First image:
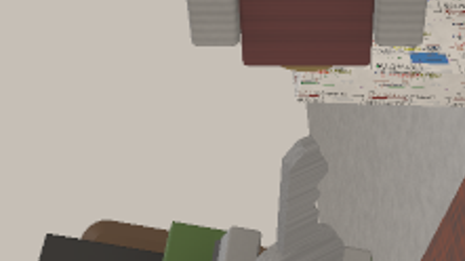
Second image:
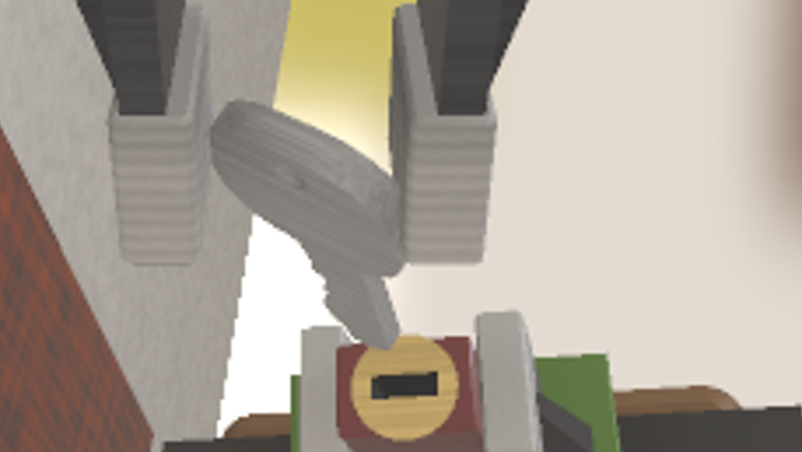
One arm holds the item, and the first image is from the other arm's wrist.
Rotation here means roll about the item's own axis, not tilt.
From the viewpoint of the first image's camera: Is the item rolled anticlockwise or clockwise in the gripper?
anticlockwise
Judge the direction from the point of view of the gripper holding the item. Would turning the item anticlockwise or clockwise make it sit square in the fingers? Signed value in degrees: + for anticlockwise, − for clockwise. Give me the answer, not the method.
32
